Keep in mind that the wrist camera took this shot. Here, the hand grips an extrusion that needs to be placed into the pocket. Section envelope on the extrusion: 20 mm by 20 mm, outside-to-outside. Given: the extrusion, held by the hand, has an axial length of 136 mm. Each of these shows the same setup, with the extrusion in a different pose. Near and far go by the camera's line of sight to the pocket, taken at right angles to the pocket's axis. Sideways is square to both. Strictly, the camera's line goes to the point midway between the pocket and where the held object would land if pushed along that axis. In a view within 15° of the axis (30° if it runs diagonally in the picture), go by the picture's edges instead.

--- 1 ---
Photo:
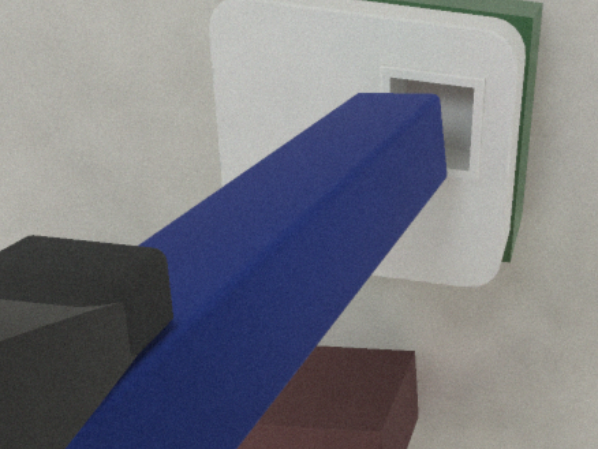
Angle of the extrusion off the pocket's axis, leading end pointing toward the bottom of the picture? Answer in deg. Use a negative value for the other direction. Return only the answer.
-3
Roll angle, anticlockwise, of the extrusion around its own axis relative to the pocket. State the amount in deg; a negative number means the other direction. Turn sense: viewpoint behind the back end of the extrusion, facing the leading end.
7
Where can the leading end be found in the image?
(401, 137)
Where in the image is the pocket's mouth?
(430, 125)
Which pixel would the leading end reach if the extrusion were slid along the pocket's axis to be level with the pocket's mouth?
(414, 123)

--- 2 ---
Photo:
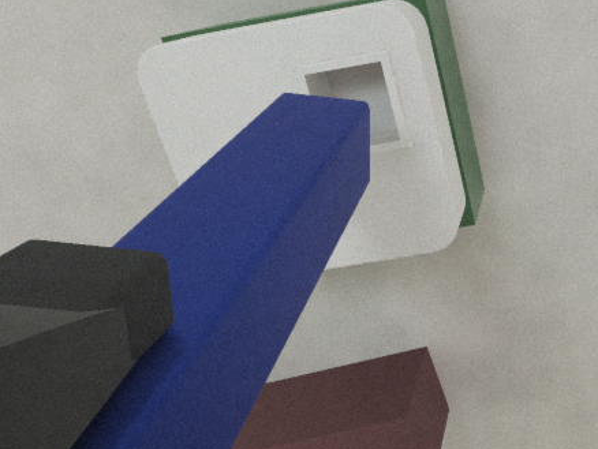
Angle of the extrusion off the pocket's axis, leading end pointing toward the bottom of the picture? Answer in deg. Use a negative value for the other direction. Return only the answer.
-4
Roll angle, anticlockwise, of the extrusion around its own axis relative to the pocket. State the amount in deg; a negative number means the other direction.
-16
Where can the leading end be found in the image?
(326, 140)
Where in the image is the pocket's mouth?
(353, 108)
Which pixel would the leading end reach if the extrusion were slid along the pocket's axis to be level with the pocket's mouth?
(353, 116)

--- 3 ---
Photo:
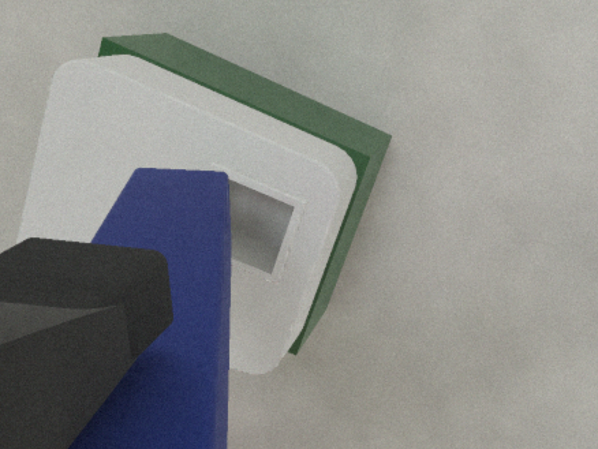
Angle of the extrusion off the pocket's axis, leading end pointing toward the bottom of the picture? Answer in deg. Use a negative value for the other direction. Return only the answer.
0
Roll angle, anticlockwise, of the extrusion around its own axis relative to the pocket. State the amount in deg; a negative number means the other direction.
19
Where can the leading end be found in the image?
(184, 212)
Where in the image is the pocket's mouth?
(245, 225)
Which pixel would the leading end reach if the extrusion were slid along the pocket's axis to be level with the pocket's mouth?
(218, 191)

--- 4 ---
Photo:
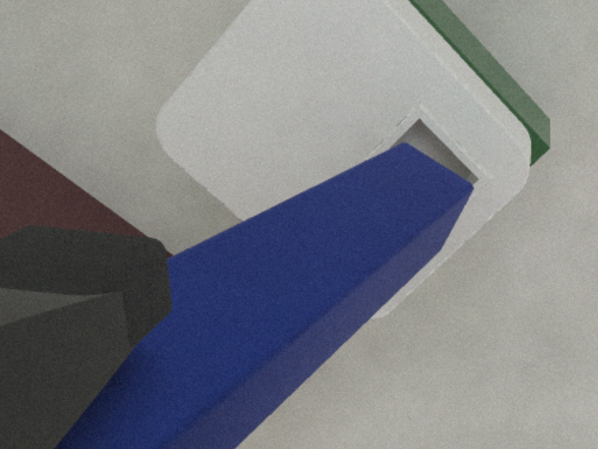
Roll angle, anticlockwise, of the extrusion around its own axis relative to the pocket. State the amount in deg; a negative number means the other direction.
17
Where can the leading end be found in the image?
(420, 198)
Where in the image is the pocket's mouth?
(421, 177)
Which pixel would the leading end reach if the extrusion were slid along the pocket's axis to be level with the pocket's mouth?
(427, 185)
